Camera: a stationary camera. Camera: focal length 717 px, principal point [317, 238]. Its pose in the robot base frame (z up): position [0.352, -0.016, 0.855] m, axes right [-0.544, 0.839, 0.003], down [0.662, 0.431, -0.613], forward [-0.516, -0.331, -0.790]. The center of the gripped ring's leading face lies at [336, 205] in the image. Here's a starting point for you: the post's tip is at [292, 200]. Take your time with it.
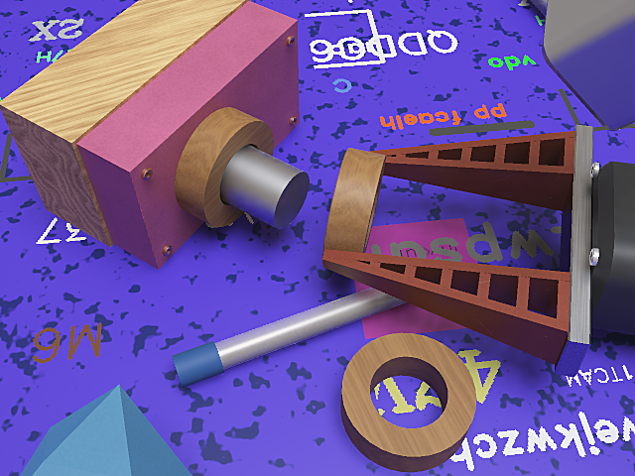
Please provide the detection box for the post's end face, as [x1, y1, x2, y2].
[273, 171, 309, 229]
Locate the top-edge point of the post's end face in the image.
[306, 172]
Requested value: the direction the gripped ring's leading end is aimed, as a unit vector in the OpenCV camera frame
[-0.97, -0.22, 0.10]
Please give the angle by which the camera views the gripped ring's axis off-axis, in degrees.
85
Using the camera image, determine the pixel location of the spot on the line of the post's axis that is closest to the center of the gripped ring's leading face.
[323, 216]
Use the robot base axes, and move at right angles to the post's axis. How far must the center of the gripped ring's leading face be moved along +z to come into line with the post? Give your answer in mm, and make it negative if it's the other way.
+2.1
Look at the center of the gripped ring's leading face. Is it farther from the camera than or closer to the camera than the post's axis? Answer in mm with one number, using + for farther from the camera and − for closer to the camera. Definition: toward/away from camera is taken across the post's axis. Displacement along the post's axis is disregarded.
+6.2
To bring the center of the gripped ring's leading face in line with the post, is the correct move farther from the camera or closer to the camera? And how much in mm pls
6.2 mm closer
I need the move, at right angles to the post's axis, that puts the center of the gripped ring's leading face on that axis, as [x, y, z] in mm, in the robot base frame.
[7.8, 0.0, 2.1]
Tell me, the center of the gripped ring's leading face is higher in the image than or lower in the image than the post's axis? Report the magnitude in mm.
5.1 mm higher
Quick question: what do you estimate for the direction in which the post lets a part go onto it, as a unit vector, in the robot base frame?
[0.00, -1.00, 0.00]
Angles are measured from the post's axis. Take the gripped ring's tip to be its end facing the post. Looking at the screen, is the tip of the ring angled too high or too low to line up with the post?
Too low
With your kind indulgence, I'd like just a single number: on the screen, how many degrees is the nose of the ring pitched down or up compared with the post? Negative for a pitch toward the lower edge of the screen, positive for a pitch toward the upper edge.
-14°
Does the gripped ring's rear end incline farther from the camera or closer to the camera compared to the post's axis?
Farther
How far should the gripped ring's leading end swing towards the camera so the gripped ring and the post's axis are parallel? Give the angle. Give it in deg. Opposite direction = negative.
-14
